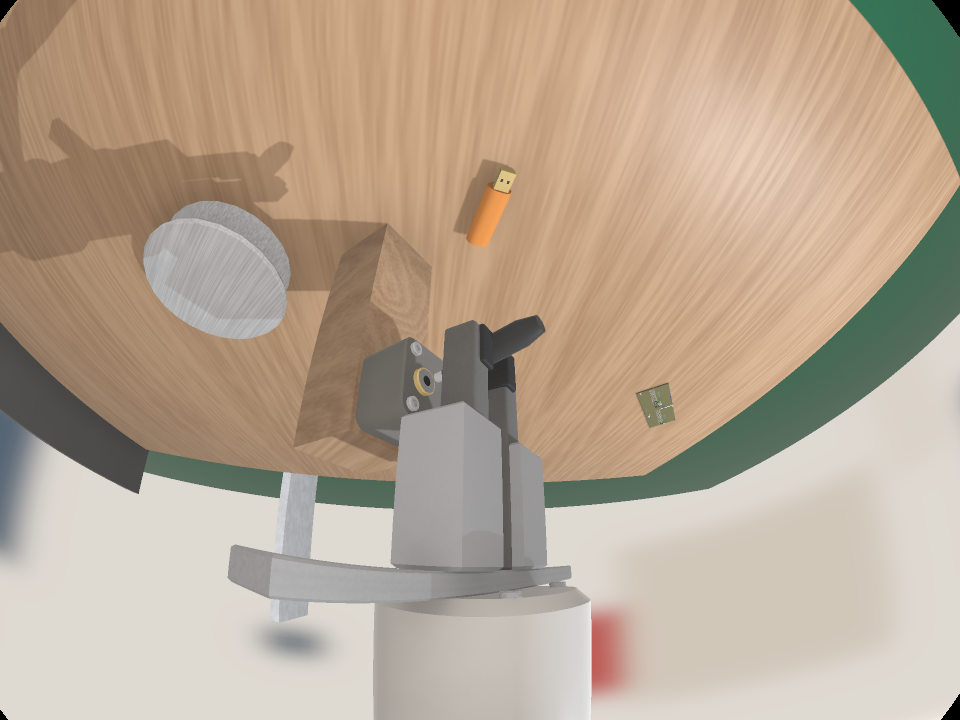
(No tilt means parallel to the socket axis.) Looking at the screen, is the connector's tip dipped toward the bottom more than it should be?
Yes
